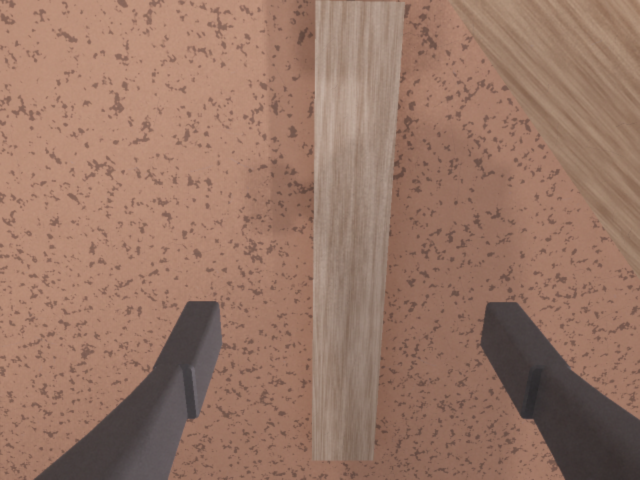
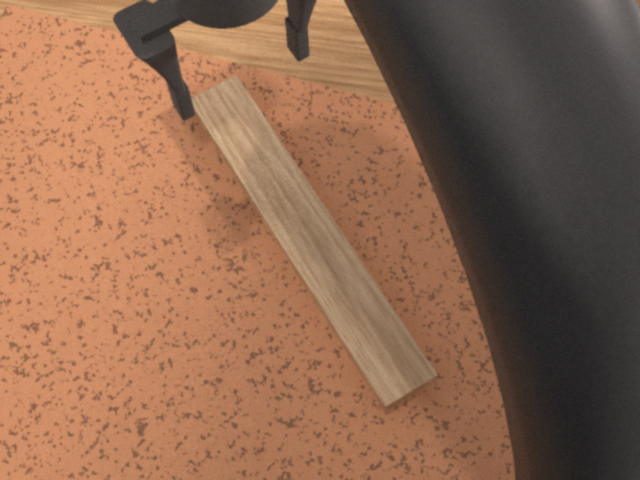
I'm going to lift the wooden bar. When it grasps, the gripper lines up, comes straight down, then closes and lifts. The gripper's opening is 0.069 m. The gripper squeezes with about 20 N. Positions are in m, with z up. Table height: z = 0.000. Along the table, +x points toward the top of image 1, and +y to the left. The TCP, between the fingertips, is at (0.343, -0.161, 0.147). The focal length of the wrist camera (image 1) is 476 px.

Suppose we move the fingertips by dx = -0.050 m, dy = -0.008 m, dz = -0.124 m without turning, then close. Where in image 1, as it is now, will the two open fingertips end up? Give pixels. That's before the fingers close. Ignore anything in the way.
(284, 283) and (411, 283)

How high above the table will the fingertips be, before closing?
0.023 m

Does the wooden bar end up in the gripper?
No

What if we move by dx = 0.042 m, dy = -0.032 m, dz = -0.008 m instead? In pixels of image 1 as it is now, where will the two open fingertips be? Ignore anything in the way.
(343, 159) and (621, 161)

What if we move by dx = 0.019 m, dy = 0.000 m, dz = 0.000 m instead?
(215, 255) and (492, 257)

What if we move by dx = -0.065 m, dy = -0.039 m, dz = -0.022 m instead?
(357, 450) and (550, 450)

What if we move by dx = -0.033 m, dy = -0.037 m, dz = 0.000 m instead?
(358, 422) and (596, 422)
